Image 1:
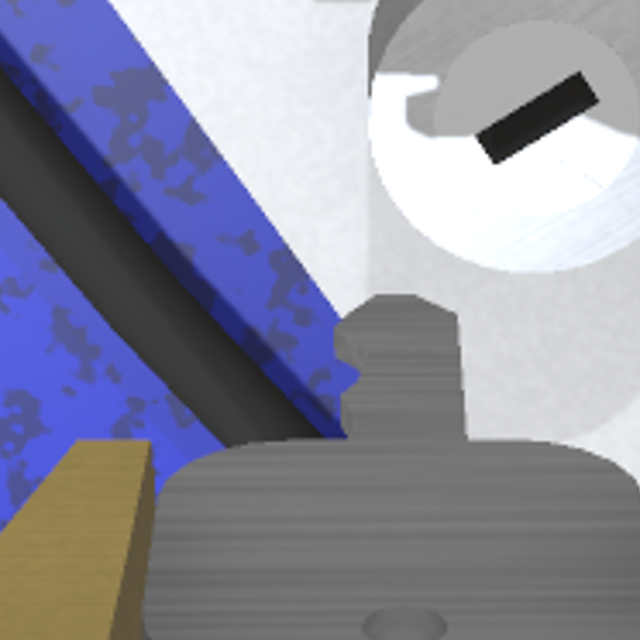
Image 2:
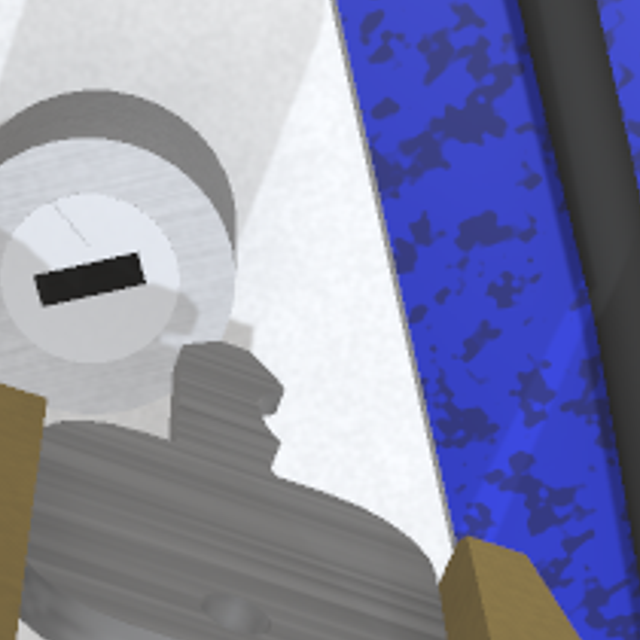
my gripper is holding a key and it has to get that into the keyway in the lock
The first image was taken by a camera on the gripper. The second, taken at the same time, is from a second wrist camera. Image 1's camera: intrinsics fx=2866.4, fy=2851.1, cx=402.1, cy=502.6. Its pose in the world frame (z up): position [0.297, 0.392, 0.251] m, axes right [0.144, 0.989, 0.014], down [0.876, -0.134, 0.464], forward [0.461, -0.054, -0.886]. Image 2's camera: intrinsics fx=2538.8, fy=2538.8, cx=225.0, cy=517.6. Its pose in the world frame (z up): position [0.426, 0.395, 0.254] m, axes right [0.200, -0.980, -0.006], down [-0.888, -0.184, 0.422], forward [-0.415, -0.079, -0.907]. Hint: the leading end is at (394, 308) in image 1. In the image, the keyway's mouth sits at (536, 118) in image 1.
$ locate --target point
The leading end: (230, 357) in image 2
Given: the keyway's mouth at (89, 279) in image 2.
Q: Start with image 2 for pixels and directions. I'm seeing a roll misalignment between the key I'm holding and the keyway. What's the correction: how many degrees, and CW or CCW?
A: 33° CCW

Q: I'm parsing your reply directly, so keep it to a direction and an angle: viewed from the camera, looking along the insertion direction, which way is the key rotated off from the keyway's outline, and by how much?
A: clockwise 33°

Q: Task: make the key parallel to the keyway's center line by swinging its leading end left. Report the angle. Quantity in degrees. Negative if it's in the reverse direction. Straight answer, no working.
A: 0

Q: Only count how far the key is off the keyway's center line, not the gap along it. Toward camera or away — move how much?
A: 2.3 mm away from the camera.

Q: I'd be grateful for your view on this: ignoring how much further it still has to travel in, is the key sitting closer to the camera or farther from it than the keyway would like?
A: closer
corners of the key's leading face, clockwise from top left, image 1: (376, 294), (413, 293), (413, 322), (376, 322)
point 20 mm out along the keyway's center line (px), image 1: (556, 236)
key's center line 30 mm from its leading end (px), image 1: (401, 550)
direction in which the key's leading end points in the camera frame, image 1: [-0.01, -0.46, 0.89]
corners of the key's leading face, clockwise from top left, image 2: (219, 340), (250, 351), (240, 375), (210, 364)
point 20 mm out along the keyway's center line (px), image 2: (73, 380)
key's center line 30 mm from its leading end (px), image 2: (227, 553)
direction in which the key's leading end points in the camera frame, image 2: [0.01, -0.42, 0.91]
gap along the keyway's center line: 19.2 mm
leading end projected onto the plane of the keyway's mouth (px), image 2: (231, 262)
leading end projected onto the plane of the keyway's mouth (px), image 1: (391, 189)
